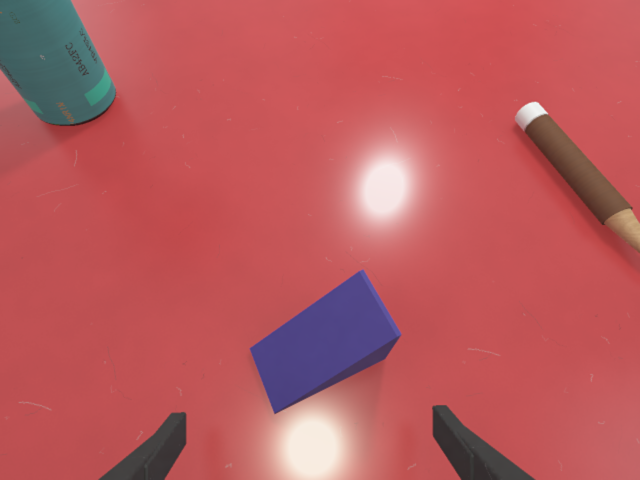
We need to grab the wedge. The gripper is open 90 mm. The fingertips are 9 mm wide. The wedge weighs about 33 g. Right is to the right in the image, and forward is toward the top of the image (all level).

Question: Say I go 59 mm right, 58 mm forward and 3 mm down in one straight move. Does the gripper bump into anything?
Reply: Yes
